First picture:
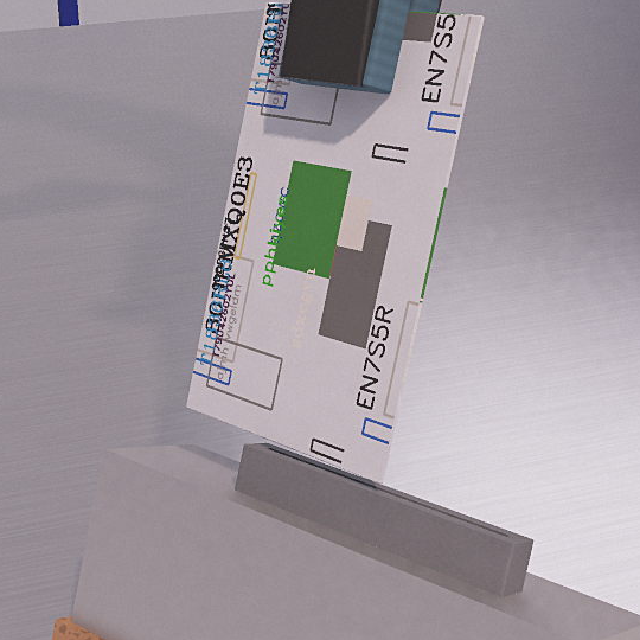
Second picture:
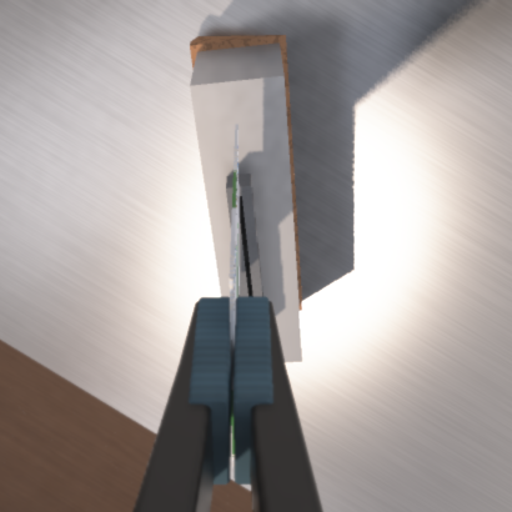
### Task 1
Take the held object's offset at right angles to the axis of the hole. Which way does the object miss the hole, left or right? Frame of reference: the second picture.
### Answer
left
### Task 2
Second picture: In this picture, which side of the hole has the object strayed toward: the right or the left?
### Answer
It has strayed toward the left.
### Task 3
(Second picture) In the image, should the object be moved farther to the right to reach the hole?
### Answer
Yes
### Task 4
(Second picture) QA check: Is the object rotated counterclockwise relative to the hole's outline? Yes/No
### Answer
No
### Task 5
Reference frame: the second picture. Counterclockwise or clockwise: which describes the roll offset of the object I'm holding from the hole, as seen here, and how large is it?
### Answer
Clockwise, 5.6°.
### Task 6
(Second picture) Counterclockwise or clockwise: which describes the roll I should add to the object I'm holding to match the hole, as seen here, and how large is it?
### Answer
Counterclockwise, 5.6°.
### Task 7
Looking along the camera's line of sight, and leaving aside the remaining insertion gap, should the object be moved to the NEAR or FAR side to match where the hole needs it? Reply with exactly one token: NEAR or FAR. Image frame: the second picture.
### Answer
FAR
